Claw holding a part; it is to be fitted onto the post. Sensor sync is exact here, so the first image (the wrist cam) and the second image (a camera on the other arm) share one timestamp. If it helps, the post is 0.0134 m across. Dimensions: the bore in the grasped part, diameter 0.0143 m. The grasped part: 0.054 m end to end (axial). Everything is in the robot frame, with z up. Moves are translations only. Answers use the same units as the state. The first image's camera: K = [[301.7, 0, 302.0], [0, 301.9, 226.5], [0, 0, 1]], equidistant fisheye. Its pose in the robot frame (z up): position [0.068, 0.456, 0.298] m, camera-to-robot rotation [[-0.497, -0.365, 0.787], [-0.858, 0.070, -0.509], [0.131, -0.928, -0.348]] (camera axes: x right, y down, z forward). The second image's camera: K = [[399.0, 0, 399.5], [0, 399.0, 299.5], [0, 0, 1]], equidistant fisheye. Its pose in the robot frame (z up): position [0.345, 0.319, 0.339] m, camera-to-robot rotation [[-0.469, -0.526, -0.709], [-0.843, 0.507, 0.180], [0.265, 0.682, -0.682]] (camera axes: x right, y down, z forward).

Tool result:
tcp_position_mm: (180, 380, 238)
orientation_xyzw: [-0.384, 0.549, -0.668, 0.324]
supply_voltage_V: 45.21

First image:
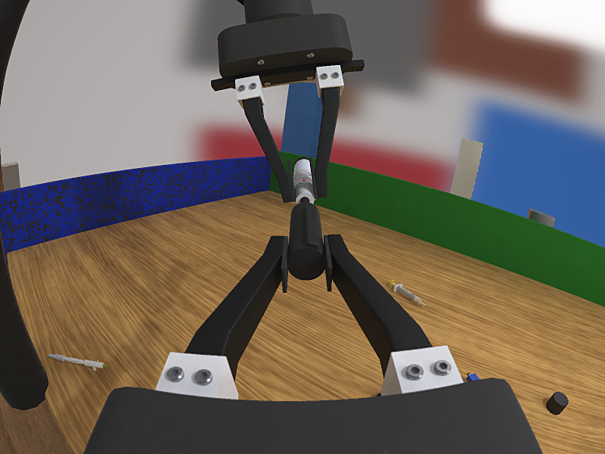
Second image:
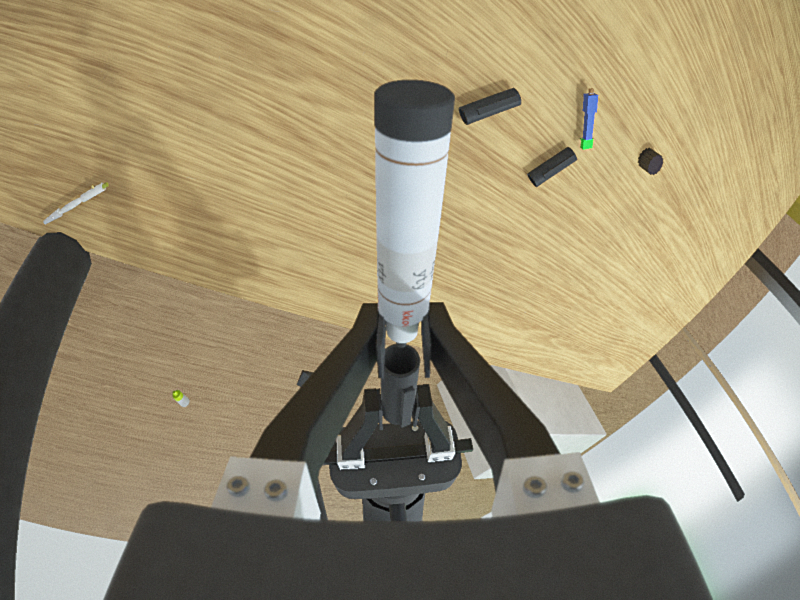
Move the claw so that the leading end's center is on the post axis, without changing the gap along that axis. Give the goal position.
(180, 380, 238)
